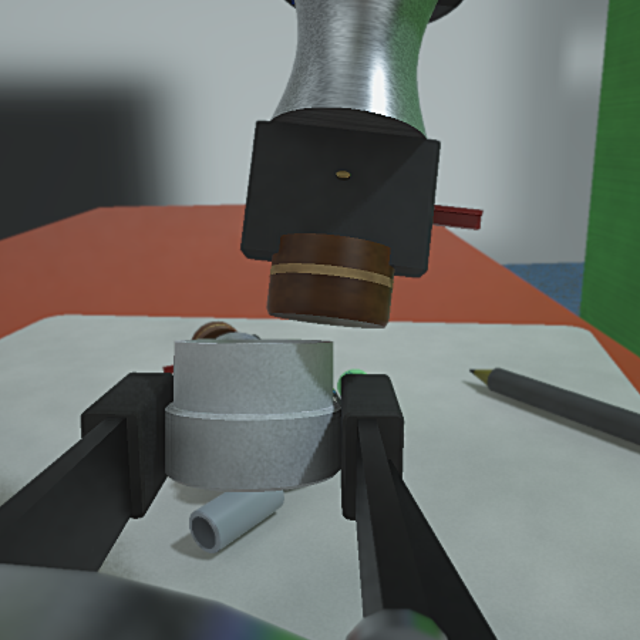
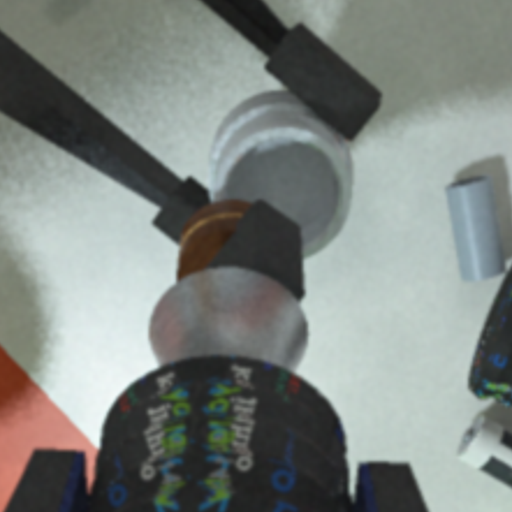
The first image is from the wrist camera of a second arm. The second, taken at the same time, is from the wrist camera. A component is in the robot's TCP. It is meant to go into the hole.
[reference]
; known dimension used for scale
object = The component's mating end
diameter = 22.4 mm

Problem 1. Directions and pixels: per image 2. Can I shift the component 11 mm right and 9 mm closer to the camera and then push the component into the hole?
Not yet. Swing the component's back end 7° closer to the camera, pivoting on its tip. Then make that move, and slide it straight in.
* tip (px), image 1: (326, 321)
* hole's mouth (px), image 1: (254, 341)
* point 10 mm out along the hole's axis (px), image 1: (255, 287)
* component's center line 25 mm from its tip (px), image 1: (342, 186)
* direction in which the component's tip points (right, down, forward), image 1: [-0.11, 0.99, -0.06]
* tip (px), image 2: (232, 245)
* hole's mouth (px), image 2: (282, 198)
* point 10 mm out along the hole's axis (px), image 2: (283, 215)
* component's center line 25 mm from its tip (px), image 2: (229, 311)
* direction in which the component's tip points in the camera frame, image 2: [0.03, -0.68, 0.73]
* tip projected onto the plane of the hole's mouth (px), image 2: (232, 238)
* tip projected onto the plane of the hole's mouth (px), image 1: (326, 342)
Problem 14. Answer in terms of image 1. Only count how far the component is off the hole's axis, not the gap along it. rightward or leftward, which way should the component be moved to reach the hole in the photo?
leftward
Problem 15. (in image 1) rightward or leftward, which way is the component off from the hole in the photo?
rightward
